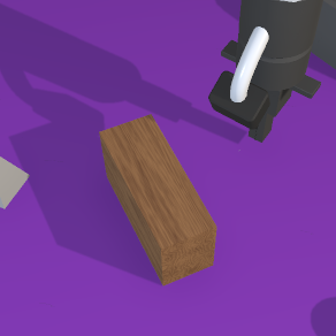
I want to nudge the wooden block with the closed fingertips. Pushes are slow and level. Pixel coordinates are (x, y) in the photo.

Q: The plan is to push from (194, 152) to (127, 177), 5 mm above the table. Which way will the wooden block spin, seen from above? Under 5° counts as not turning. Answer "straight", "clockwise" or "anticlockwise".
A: anticlockwise
